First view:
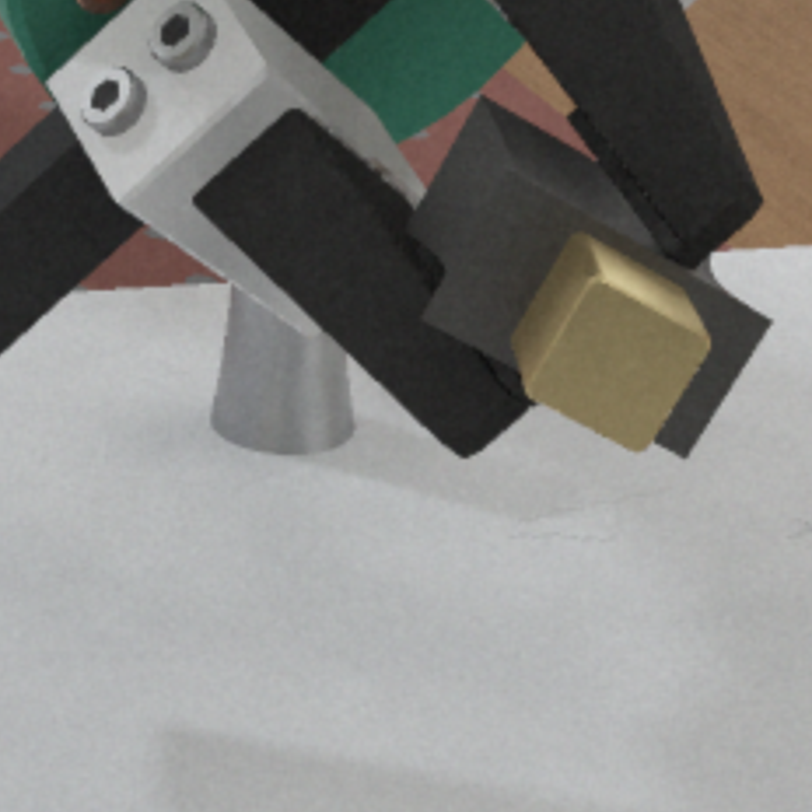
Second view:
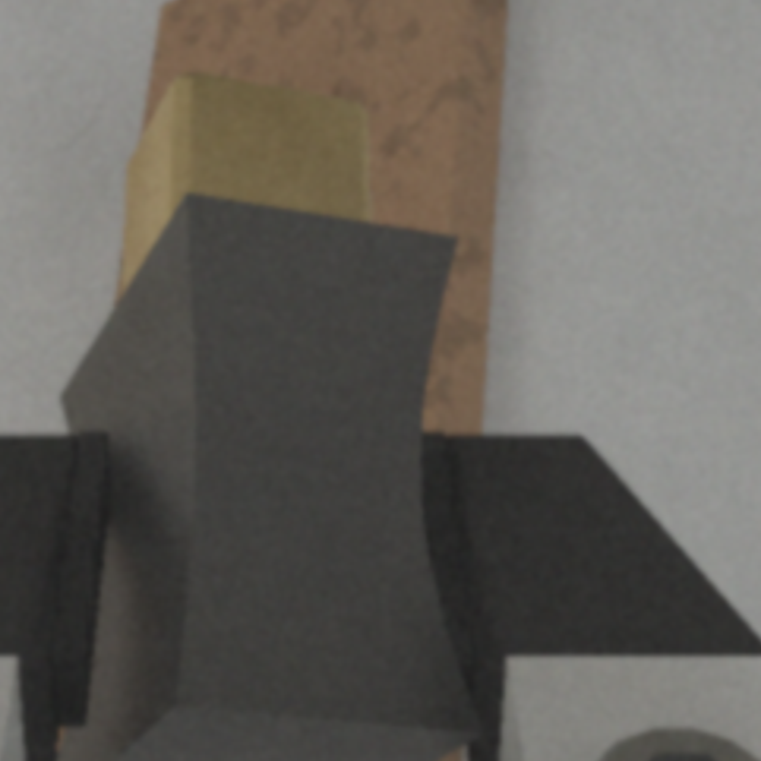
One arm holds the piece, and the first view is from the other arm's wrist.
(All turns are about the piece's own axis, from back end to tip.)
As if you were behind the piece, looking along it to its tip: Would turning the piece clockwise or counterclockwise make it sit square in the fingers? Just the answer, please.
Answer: Counterclockwise
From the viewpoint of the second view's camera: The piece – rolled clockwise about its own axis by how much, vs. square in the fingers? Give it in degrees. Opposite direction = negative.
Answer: 19
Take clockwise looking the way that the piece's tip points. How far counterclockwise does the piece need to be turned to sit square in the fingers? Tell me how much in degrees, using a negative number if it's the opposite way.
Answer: 19
